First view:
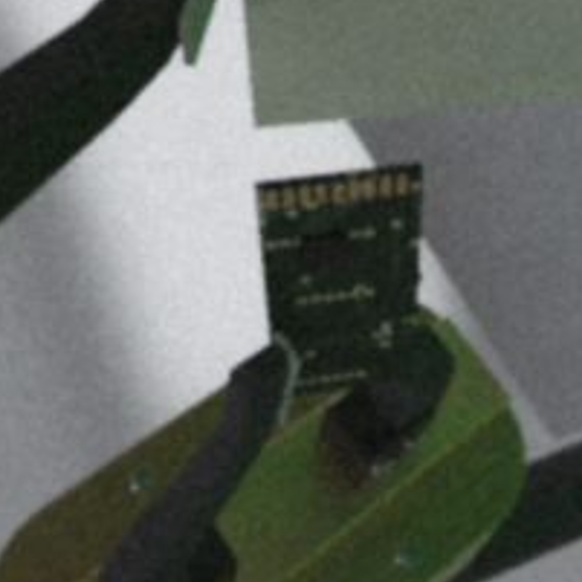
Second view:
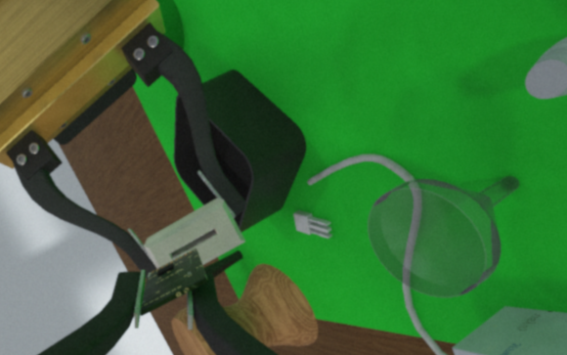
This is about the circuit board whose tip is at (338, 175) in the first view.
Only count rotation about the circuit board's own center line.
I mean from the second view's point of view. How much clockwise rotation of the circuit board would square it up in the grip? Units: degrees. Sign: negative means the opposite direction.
29.5

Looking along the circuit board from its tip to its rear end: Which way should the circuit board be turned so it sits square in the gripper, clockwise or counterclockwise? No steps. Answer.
Counterclockwise

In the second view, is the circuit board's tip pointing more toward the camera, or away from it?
Away
